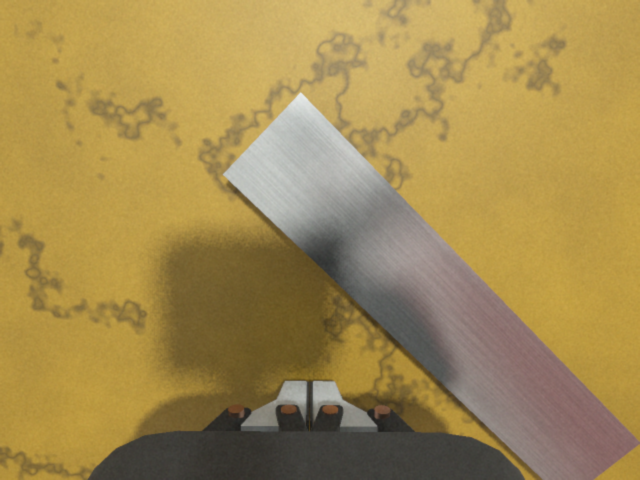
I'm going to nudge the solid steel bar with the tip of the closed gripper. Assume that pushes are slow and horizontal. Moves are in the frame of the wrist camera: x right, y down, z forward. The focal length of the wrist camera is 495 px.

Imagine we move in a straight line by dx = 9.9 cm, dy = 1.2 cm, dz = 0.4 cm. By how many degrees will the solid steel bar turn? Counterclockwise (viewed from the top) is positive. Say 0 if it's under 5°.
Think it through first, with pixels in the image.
The push goes from (309, 409) to (595, 440).
In the image, it goes mostly right.
The center of mass is at (440, 308). Projected to the push's height, it's at (438, 304).
The push's line passes below the center of mass.
Pushing right, below the center of mass, turns it counterclockwise.
Answer: 19

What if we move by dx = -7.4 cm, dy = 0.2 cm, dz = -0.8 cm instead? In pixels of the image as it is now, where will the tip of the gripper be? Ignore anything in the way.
(76, 424)
